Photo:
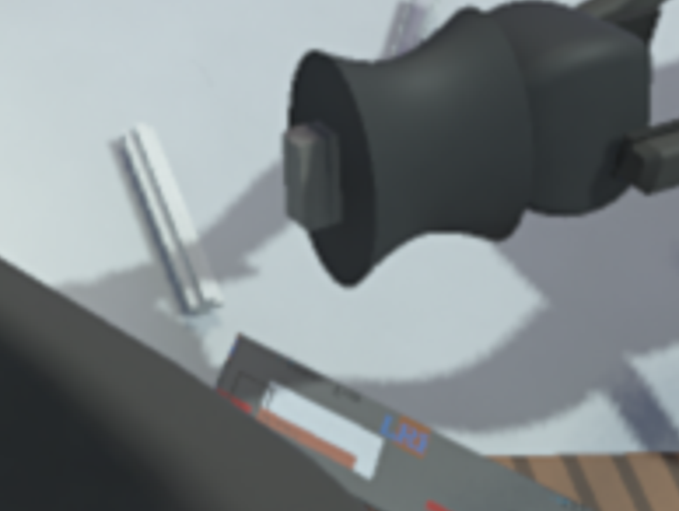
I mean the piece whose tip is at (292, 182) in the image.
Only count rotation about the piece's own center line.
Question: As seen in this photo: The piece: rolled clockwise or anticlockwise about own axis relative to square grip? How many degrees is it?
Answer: anticlockwise, 12.5°

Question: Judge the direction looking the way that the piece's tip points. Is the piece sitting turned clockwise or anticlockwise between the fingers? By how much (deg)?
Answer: clockwise, 12.5°
